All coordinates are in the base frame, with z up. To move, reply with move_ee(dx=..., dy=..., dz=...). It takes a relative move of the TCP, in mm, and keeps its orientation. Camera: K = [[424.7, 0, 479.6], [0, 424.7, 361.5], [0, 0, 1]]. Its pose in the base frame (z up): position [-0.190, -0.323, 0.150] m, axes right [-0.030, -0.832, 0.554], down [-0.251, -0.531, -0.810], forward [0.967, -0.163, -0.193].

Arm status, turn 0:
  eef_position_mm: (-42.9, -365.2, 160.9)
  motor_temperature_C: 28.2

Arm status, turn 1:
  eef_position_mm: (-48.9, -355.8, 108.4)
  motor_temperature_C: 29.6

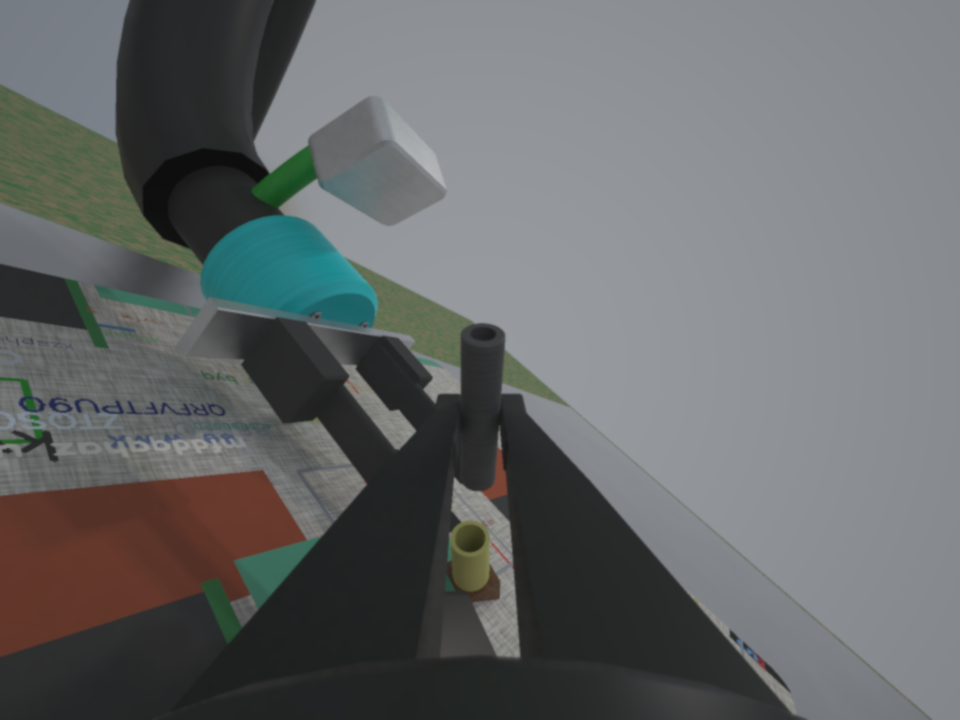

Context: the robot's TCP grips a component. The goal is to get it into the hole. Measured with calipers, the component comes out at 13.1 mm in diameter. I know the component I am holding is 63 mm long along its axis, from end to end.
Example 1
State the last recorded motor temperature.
29.6 C
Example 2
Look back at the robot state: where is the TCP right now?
(-48.9, -355.8, 108.4)
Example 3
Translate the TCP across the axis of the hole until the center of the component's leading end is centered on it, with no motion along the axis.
move_ee(dx=2.0, dy=3.3, dz=-1.3)
